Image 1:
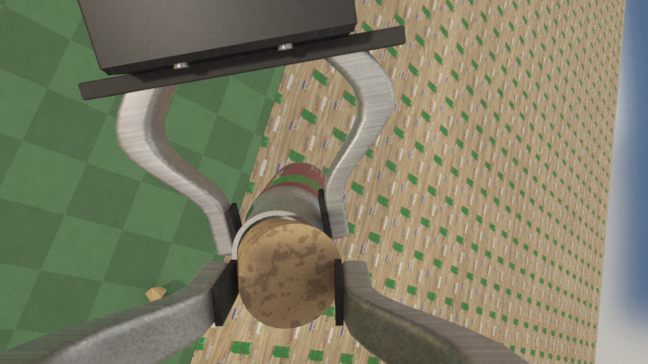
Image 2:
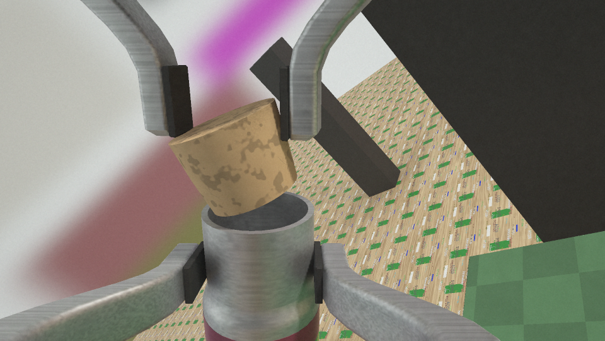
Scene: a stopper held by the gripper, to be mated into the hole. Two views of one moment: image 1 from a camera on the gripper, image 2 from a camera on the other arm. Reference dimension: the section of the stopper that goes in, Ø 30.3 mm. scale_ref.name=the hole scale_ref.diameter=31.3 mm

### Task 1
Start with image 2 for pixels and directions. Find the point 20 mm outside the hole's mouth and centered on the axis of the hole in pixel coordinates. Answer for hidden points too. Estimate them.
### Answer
[256, 146]
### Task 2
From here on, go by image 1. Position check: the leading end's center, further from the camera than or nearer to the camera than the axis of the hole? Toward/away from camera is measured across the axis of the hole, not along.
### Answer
nearer
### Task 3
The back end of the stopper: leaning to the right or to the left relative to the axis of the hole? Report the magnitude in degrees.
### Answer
right, 17°
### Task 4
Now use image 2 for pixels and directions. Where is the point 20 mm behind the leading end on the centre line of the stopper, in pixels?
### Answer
[227, 131]
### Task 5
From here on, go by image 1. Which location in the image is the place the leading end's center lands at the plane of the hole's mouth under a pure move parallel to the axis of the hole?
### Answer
[278, 249]
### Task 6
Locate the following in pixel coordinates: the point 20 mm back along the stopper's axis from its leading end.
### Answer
[289, 273]
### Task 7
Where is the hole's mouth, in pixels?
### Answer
[278, 255]
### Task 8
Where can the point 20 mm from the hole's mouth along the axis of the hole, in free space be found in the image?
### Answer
[270, 279]
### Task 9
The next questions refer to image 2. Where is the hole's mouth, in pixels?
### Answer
[258, 208]
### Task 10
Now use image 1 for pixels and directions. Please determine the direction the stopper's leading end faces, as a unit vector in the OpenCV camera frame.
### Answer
[-0.33, -0.08, 0.94]
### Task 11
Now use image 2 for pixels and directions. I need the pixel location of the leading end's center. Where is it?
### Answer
[255, 191]
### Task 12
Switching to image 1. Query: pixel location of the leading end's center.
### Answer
[276, 256]
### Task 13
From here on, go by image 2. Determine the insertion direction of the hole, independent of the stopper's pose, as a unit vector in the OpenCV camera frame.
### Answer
[0.00, 0.96, 0.29]
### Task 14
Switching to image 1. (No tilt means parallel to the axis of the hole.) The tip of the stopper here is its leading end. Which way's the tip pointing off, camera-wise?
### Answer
Away from the camera.
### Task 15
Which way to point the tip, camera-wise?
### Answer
Toward the camera.
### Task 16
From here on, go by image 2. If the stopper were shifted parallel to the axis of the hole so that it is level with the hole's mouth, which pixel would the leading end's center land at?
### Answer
[256, 211]
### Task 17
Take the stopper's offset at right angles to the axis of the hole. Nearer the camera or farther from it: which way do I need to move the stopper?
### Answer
Farther from it.
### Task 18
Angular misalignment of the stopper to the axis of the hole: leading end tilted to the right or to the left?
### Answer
right
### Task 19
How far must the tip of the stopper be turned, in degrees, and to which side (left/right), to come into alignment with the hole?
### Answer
21 degrees, left
